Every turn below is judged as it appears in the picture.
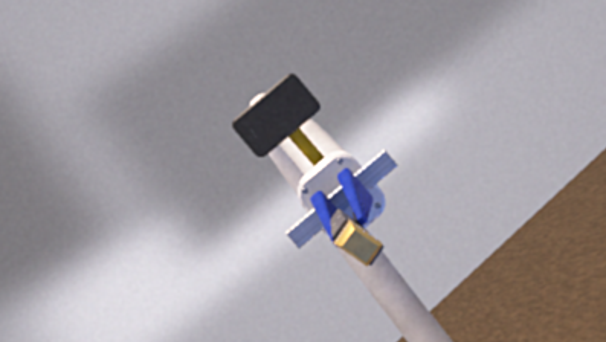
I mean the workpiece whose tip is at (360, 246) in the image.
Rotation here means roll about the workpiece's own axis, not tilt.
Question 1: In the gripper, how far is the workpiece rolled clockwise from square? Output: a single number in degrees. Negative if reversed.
-14.7

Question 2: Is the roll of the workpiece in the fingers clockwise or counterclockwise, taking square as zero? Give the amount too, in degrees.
14.7° counterclockwise
